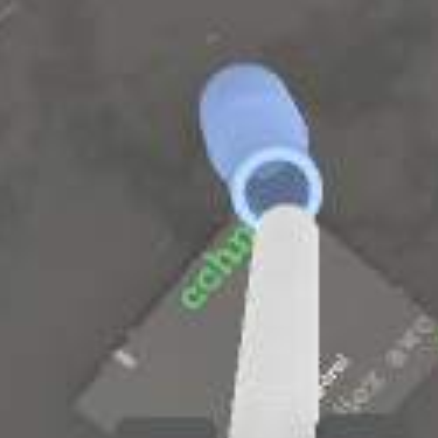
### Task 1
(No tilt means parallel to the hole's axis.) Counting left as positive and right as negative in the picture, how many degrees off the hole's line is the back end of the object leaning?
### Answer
6.6°
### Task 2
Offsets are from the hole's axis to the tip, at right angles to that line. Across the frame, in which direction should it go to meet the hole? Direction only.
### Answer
right
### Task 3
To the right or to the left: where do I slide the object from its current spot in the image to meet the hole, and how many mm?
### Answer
To the right, 1.3 mm
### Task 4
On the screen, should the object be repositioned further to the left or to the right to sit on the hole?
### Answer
It should be repositioned further to the right.
